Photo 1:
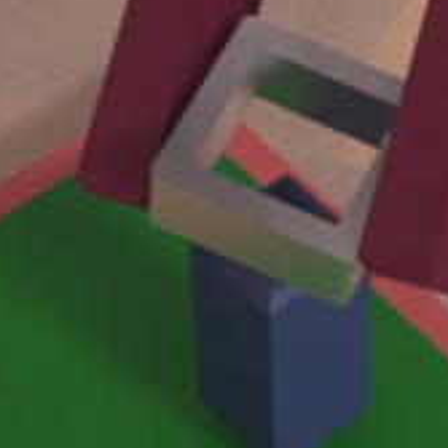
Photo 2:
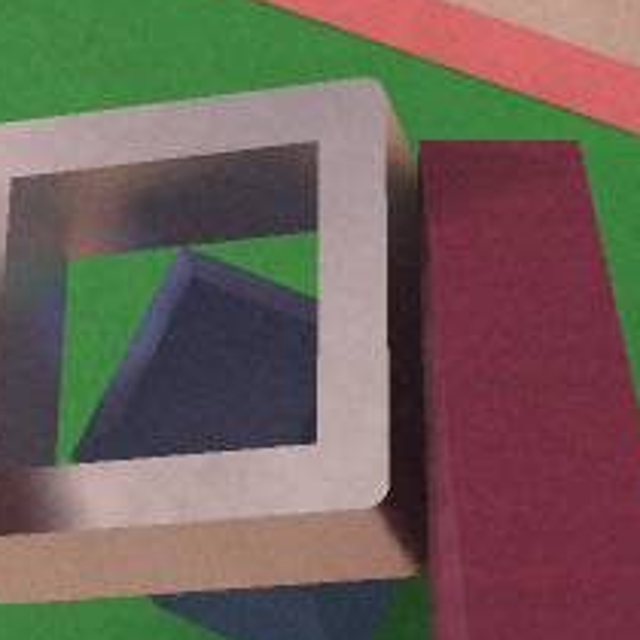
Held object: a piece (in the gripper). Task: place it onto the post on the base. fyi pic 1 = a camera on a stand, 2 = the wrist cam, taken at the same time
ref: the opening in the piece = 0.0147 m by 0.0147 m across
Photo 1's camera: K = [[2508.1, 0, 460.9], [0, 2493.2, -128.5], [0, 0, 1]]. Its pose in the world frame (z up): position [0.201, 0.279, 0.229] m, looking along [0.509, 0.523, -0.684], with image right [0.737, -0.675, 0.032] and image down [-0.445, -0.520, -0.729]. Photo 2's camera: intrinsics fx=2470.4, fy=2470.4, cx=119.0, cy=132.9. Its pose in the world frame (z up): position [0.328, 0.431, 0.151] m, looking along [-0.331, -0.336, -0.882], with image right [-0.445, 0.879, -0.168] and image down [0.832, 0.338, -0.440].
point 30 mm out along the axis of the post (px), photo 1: [272, 15]
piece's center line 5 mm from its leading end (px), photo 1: [295, 153]
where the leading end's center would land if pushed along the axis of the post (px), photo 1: [291, 216]
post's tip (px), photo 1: [278, 228]
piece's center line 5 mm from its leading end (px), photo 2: [177, 335]
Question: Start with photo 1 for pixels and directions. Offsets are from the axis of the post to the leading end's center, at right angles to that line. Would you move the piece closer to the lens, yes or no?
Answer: Yes
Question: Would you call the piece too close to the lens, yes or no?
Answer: No
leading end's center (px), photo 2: [208, 381]
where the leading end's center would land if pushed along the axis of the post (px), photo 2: [222, 418]
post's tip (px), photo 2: [231, 380]
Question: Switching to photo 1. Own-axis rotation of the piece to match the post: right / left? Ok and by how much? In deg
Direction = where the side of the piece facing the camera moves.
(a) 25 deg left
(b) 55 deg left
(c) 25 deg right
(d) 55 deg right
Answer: a
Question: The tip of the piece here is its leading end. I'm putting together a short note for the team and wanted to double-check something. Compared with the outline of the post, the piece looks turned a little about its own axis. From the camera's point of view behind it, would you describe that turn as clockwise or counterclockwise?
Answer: Counterclockwise
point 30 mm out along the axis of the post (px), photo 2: [131, 104]
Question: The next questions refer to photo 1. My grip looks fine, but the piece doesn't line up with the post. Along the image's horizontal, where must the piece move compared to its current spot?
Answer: To the left of it.
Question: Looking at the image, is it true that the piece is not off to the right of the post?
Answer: No
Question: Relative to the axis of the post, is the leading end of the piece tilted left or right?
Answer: left
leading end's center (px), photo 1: [290, 182]
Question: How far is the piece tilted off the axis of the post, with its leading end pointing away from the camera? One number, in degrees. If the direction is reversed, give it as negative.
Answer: 8
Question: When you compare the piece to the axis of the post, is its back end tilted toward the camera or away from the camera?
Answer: toward
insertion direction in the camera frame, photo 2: [0.17, 0.44, 0.88]
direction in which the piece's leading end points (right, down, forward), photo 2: [0.31, 0.50, 0.81]
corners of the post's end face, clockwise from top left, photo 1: [216, 225], [284, 180], [341, 232], [272, 278]
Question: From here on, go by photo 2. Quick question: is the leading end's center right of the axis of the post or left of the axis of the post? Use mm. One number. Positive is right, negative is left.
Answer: -1.1
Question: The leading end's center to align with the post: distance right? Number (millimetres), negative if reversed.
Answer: 1.1
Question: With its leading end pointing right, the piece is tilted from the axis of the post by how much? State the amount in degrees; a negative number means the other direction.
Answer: 6
